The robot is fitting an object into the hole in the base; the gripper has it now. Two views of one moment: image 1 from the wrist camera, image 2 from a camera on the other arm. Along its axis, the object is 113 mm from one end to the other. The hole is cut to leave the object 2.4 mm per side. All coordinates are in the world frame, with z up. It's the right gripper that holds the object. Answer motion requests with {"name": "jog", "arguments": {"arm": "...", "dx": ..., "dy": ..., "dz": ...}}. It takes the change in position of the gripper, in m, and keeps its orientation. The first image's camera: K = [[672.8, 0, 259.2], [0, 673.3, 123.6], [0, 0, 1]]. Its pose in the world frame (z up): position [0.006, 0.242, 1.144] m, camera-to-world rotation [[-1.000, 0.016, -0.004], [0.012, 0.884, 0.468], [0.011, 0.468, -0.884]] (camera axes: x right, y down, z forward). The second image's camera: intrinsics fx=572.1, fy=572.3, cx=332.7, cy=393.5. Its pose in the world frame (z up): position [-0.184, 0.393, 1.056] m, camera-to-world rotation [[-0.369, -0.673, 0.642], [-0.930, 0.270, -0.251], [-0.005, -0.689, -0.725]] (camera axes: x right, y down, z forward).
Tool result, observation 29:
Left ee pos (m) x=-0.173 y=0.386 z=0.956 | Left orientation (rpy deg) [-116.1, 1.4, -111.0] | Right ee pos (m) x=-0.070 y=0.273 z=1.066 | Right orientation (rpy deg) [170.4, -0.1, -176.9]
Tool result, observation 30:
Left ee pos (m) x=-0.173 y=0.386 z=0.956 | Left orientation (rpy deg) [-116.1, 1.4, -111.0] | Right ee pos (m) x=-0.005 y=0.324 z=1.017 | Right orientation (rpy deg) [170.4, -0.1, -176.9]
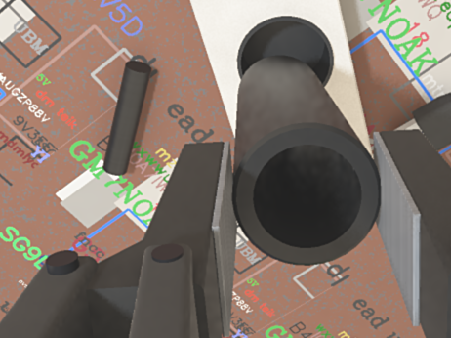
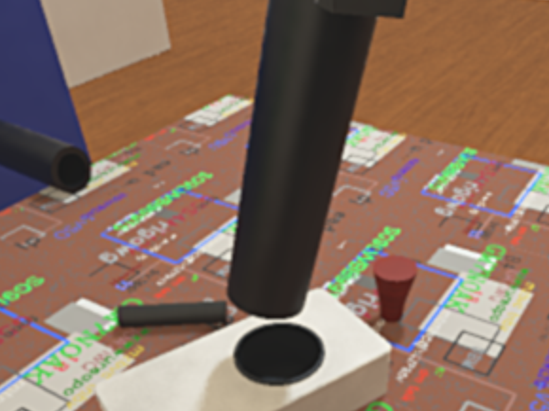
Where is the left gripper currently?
x=-0.173 y=0.386 z=0.956

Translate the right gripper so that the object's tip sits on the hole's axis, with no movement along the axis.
{"name": "jog", "arguments": {"arm": "right", "dx": -0.003, "dy": -0.002, "dz": 0.000}}
